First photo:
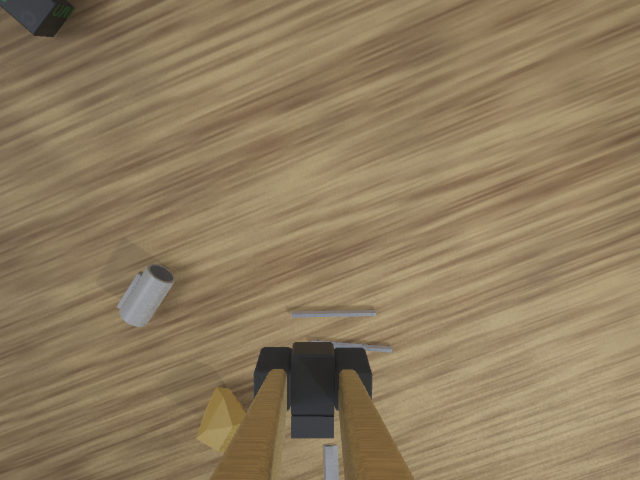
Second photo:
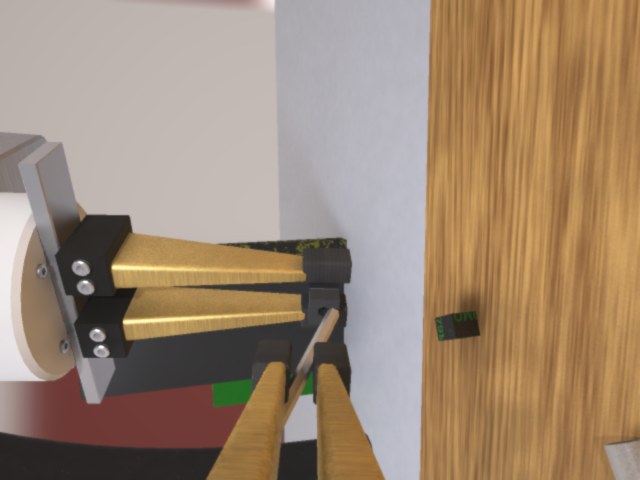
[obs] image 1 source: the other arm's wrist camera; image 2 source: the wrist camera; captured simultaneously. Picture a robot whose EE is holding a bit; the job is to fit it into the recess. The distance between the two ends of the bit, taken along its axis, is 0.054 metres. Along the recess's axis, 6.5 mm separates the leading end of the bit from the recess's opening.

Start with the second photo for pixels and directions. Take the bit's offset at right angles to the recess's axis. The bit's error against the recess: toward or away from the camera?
Toward
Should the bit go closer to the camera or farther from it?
Farther
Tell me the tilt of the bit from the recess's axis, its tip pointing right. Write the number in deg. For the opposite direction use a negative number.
19.9
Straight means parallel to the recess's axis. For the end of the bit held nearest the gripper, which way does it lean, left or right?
left
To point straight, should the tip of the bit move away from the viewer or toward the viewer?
toward
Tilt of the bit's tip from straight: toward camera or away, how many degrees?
Away, 4.1°
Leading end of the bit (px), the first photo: [330, 444]
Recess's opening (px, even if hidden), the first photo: [312, 428]
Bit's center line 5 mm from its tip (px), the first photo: [330, 462]
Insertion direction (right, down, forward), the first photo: [0.01, -0.99, -0.14]
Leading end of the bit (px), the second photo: [333, 312]
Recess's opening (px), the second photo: [324, 312]
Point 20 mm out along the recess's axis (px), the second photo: [326, 350]
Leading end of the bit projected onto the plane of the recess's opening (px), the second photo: [332, 301]
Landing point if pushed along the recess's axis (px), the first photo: [330, 423]
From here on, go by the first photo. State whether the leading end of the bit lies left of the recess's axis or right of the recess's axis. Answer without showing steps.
Right
